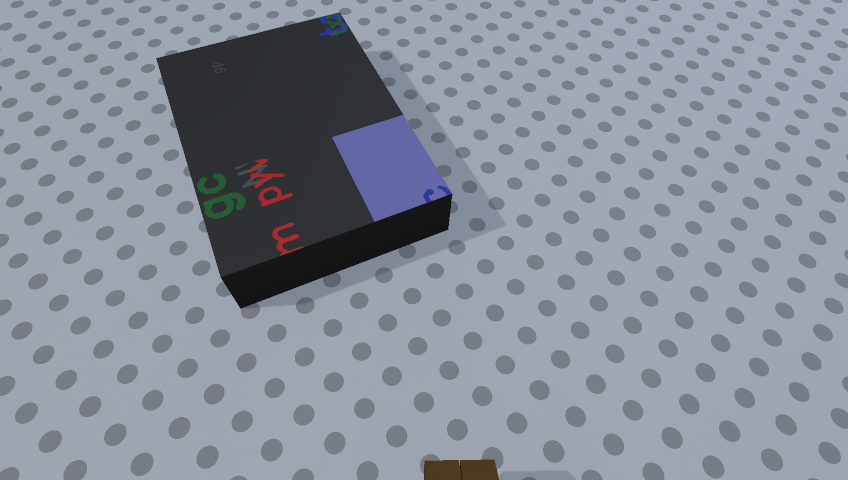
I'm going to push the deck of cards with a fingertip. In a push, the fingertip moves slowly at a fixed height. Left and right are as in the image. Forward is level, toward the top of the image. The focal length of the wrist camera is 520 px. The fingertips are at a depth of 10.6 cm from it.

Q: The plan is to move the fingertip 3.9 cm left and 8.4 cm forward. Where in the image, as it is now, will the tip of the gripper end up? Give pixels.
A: [314, 164]

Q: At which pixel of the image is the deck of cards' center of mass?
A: [296, 140]

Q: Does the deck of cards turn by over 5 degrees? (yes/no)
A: no
